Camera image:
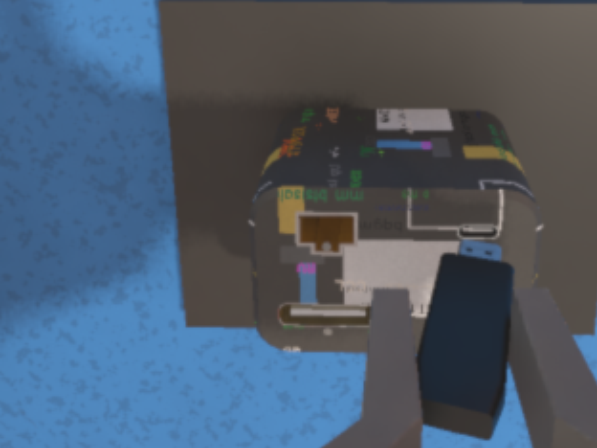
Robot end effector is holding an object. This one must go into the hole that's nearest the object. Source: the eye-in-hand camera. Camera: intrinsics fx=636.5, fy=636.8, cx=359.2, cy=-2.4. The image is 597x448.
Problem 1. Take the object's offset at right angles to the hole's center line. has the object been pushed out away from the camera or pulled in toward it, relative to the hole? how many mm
pulled in toward the camera, 7.1 mm
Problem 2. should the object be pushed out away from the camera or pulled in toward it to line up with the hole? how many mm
pushed out away from the camera, 7.1 mm
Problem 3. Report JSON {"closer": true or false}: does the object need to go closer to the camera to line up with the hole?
{"closer": false}
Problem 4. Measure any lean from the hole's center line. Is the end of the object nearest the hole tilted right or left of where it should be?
right
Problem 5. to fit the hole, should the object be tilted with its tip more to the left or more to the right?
left
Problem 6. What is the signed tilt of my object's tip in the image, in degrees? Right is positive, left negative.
14°
